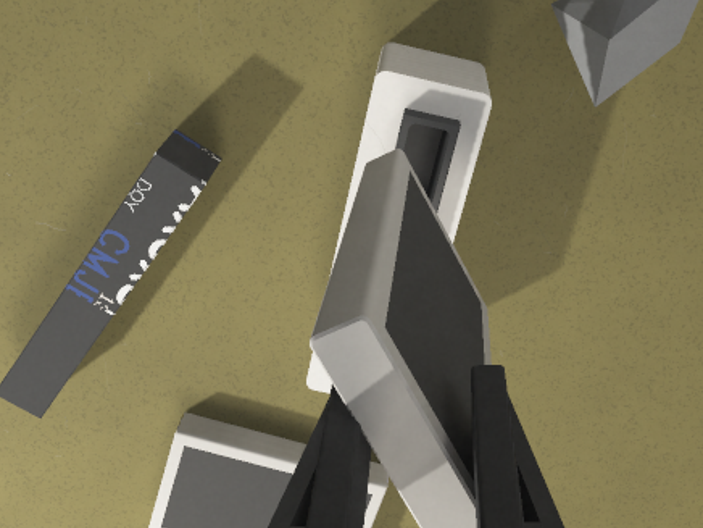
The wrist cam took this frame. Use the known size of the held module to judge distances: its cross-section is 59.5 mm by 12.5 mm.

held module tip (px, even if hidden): [427, 239]
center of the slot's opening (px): [409, 209]
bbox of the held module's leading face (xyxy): [365, 148, 487, 325]
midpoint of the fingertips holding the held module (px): [420, 406]
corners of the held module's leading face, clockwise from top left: [365, 164], [400, 148], [487, 310], [453, 325]
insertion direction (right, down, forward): [0.00, -0.33, 0.94]
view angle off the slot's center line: 27 degrees
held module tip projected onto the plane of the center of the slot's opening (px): [428, 198]
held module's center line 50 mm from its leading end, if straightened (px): [426, 342]
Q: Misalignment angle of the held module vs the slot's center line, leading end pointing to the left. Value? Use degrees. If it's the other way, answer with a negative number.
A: -2
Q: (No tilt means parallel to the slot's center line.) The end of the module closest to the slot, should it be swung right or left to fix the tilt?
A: It should be swung left.
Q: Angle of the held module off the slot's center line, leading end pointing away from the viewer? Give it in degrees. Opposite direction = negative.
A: 3
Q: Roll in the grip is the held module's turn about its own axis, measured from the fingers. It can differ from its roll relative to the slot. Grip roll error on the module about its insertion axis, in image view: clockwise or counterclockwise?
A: counterclockwise
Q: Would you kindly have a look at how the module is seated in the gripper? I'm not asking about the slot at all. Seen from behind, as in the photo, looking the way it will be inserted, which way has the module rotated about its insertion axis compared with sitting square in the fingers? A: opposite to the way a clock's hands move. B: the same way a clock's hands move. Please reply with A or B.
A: A
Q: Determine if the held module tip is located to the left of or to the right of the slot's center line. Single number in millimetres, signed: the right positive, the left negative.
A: 6.1
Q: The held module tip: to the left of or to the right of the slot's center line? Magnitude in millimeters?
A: right, 6.1 mm
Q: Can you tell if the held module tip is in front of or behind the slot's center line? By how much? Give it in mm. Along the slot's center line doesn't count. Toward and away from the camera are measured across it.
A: in front, 4.2 mm
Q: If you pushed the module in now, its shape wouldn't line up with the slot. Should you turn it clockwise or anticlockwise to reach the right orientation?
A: Turn it clockwise.
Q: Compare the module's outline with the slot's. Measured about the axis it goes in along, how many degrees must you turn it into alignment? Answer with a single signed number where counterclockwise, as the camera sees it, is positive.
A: -40 degrees
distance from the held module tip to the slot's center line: 7.4 mm
